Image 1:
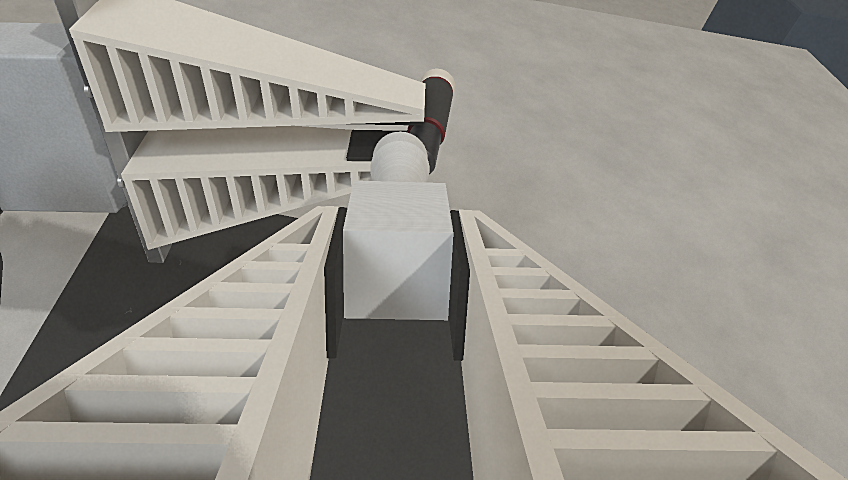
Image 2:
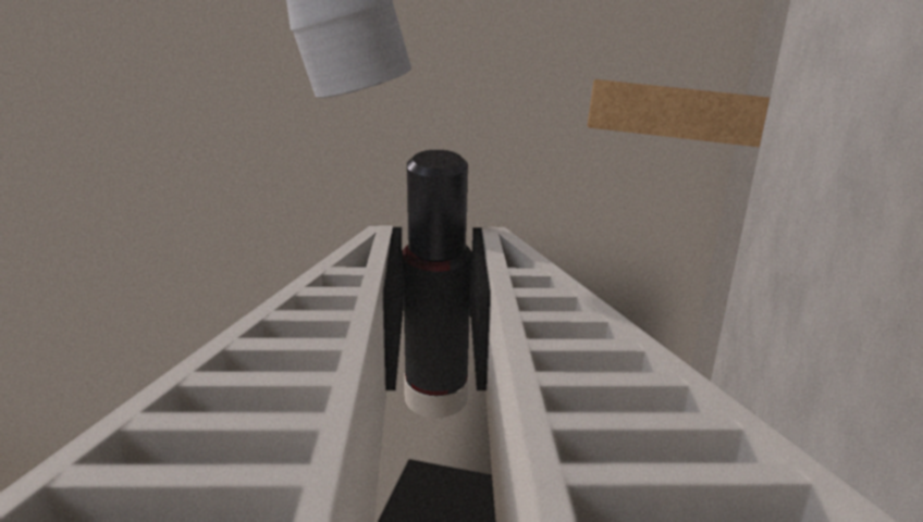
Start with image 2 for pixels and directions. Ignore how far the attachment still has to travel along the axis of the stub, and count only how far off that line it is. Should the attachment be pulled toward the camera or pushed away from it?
pushed
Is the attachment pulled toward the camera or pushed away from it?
pulled
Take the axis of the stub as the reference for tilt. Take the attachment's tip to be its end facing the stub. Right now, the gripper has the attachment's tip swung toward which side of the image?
Right
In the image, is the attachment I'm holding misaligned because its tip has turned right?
Yes
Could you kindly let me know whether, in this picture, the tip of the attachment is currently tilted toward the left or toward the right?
The tip is tilted toward the right.
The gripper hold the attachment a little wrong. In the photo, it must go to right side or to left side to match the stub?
Right side
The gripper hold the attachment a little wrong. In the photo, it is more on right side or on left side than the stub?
Left side
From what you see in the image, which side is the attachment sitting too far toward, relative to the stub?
The left
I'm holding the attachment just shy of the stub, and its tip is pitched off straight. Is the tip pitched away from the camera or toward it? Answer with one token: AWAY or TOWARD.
TOWARD
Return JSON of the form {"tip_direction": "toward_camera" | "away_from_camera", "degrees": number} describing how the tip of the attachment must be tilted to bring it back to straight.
{"tip_direction": "away_from_camera", "degrees": 10}
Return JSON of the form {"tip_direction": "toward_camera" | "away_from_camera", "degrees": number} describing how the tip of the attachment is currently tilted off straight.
{"tip_direction": "toward_camera", "degrees": 10}
